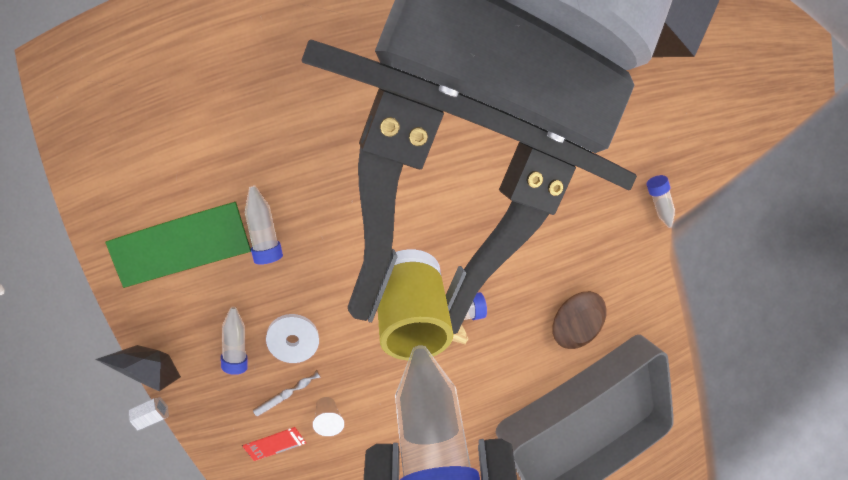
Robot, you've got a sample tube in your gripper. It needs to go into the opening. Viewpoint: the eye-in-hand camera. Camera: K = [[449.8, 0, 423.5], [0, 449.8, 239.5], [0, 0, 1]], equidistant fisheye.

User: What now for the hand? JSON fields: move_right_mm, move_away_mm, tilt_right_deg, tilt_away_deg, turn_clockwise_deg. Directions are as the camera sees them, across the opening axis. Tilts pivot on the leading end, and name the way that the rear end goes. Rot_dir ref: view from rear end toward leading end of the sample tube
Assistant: {"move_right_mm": -0.4, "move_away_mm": 0.0, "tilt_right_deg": 0, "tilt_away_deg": 0, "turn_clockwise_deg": 0}
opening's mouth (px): x=416, y=341
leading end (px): x=419, y=349
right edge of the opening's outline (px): x=447, y=336
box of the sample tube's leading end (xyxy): [412, 345, 426, 353]
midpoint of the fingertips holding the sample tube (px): x=438, y=445
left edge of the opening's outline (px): x=386, y=344
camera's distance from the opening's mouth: 13.4 cm
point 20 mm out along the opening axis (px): x=425, y=400
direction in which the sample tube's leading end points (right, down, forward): [-0.12, -0.66, 0.74]
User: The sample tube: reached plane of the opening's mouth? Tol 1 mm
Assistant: no
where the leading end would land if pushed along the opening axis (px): x=418, y=340
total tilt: 0°
